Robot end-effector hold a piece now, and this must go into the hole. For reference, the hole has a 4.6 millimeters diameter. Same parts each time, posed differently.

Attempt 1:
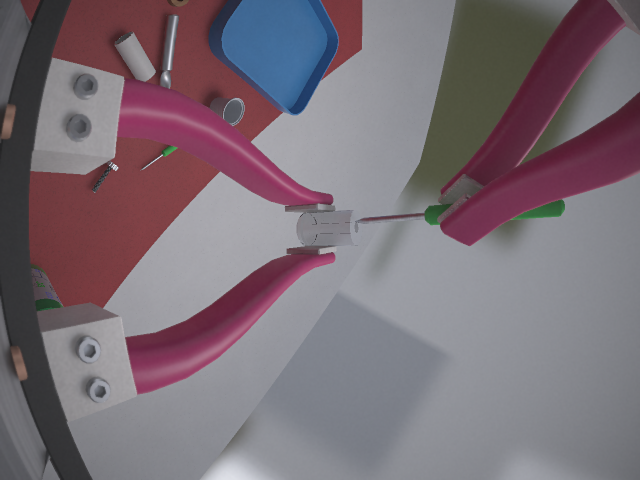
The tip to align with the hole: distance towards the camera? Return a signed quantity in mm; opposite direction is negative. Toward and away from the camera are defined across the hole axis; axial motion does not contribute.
-1.7
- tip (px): (355, 221)
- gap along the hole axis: 0.2 mm

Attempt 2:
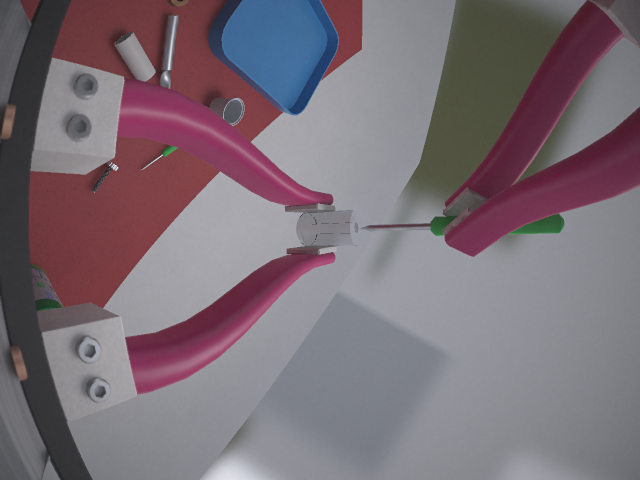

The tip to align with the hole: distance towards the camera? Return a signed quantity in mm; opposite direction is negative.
0.5
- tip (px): (360, 228)
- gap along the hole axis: 1.7 mm

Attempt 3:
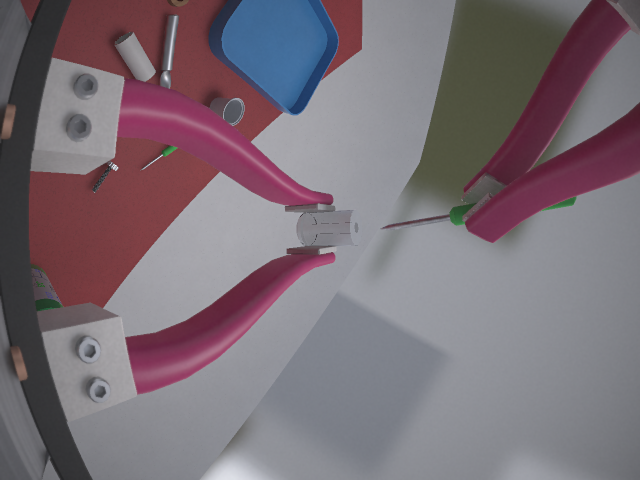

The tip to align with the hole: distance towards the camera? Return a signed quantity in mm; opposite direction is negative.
2.7
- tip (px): (380, 229)
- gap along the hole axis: 9.8 mm

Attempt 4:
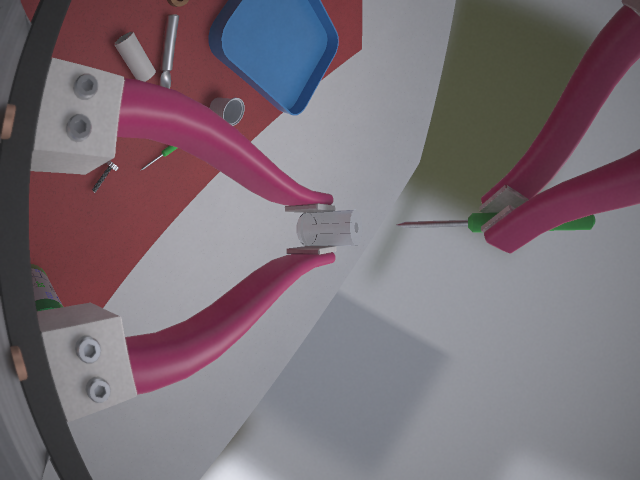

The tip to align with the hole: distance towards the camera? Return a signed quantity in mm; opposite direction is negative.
2.3
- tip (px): (396, 225)
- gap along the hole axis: 16.8 mm

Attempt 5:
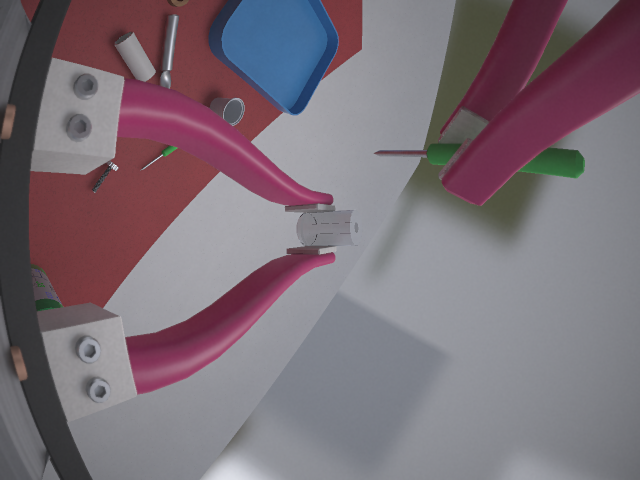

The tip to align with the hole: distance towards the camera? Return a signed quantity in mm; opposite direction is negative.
5.8
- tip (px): (373, 153)
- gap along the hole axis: 8.9 mm

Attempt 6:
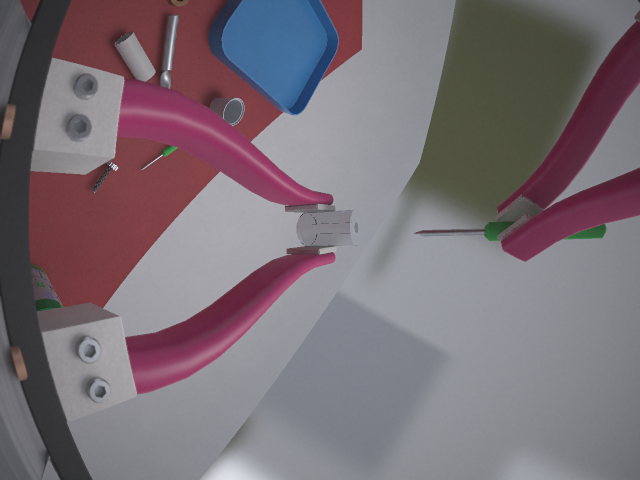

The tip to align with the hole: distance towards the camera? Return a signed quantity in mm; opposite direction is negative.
5.3
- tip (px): (413, 233)
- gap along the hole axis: 23.7 mm

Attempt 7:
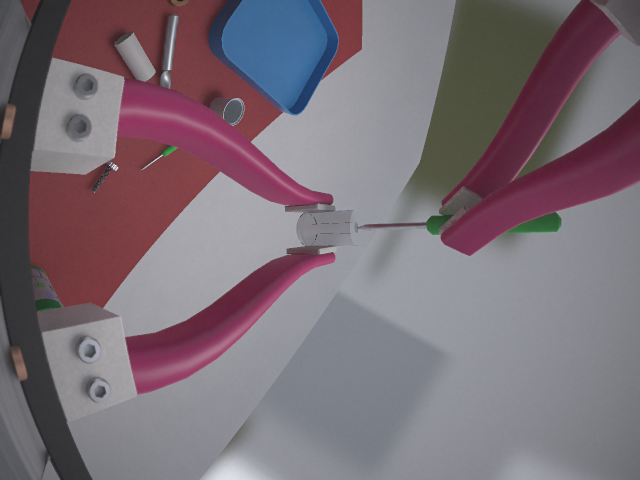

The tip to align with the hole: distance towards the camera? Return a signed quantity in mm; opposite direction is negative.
0.0
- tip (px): (357, 227)
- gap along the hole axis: 0.3 mm

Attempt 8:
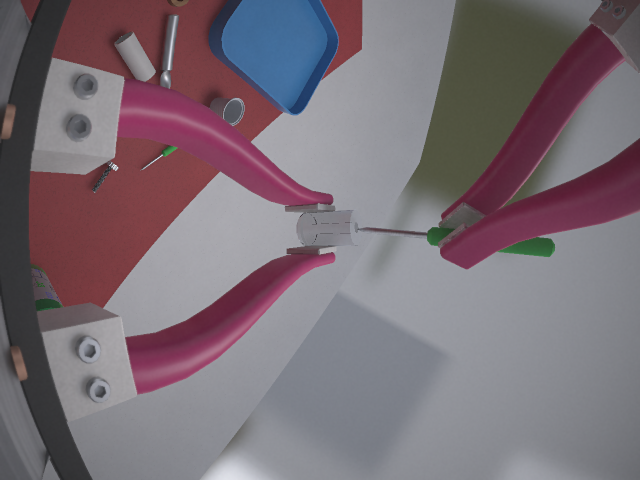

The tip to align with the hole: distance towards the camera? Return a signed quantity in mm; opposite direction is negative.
0.7
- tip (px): (357, 229)
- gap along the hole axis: 0.2 mm
